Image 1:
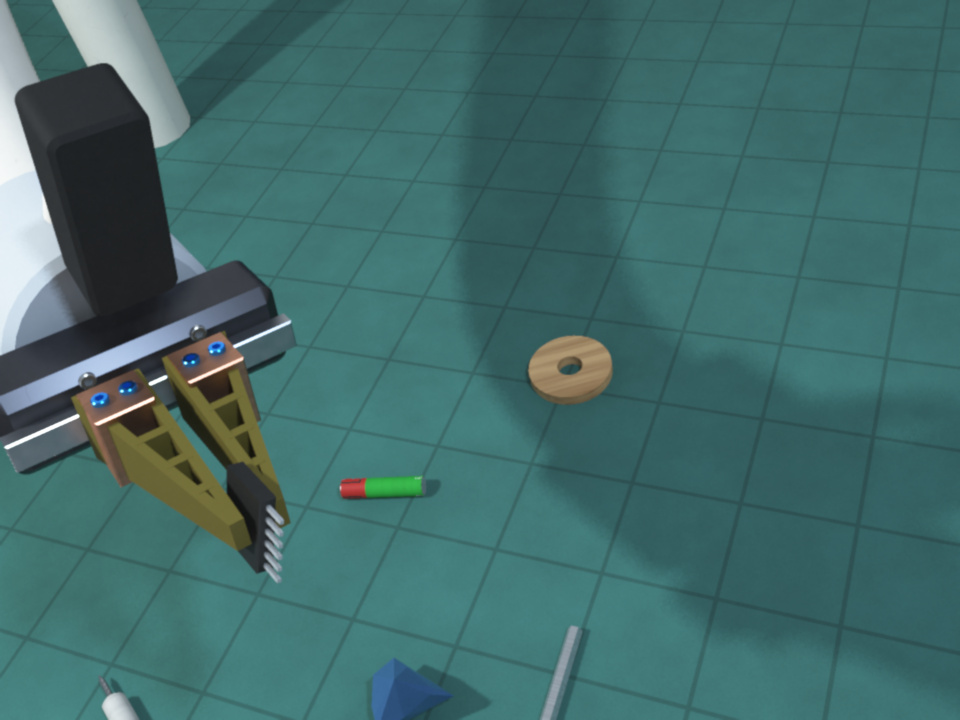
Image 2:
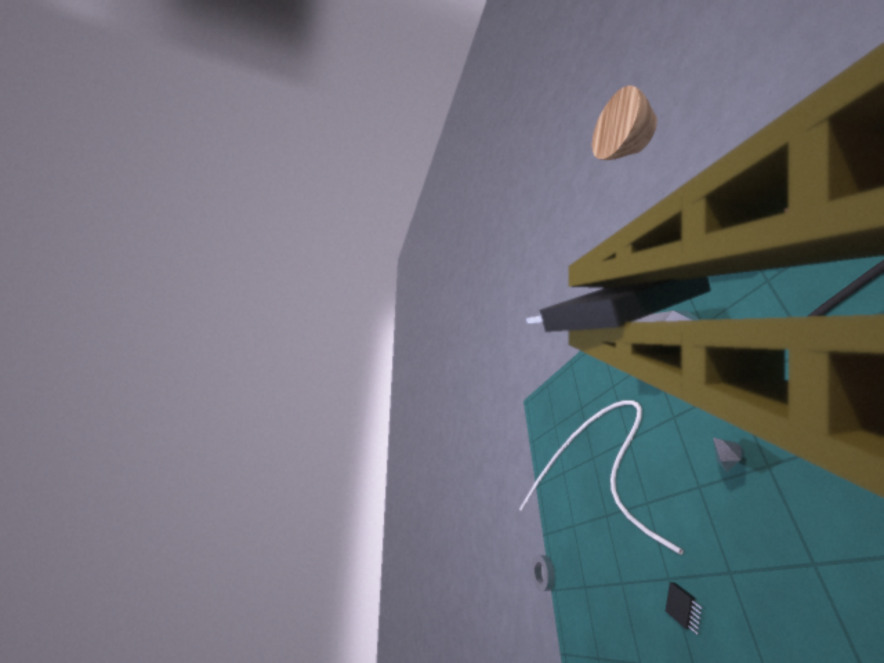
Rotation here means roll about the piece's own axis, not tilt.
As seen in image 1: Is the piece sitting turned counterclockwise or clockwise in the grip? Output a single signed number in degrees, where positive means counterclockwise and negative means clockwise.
-16.6

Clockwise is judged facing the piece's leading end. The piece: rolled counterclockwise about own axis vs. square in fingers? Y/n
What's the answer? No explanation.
No

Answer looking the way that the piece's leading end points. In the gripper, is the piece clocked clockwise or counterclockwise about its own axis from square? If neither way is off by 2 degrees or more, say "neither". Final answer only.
Counterclockwise

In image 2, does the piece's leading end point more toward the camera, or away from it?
Away

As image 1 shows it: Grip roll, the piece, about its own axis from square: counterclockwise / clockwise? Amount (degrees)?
Clockwise, 16.6 degrees
